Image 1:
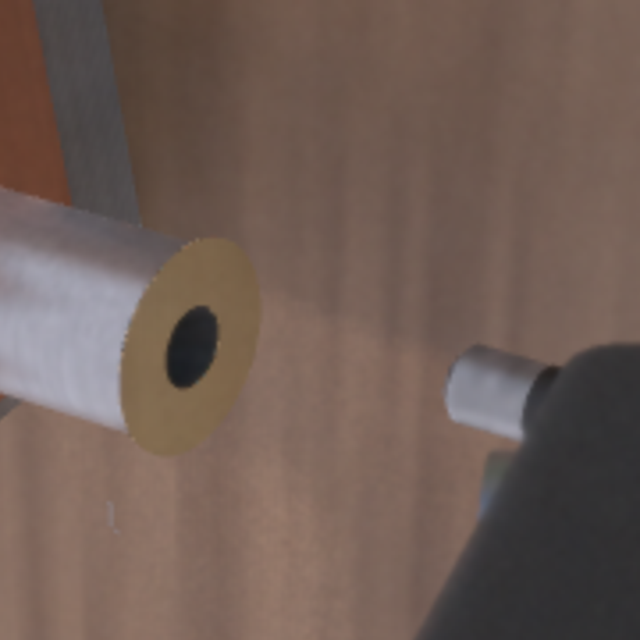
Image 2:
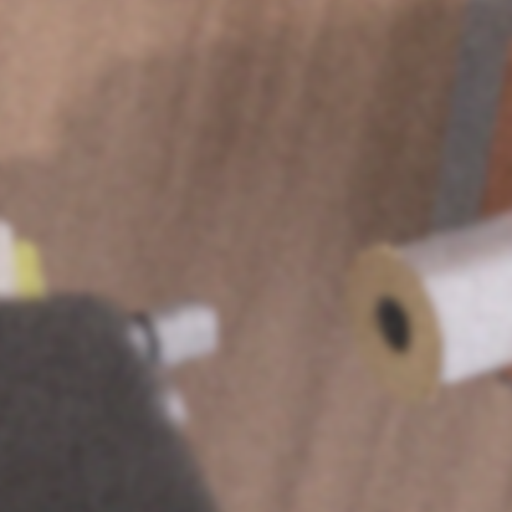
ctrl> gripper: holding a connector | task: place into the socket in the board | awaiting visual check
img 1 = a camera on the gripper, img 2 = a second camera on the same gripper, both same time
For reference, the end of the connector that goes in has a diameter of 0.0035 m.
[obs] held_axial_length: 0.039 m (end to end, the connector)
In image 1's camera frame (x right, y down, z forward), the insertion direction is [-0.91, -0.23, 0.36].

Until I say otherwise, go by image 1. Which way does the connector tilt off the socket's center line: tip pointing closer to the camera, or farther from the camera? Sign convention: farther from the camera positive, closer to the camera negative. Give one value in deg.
0
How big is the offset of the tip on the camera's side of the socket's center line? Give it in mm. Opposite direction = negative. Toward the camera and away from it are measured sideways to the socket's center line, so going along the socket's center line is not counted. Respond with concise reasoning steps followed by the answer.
Image 1: tip at [459, 380], socket at [191, 347]
Image 2: tip at [206, 322], socket at [393, 324]
Let g be the gap along the axis, d the offset away from image 1's camera, and s the offset downward in image 1
s ≈ -1.9 mm
In image 1 it looks 11.0 mm out along the axis: 0.83 g + 0.55 d = 11.0
In image 2 it looks -3.5 mm across the axis (down is positive): -1.0 d - 0.07 s = -3.5
Solving: g = 10.8 mm, d = 3.6 mm
So: -3.6
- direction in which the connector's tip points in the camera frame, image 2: [0.91, -0.24, 0.35]
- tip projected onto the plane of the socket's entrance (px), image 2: [355, 275]
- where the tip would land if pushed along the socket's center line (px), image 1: [250, 318]
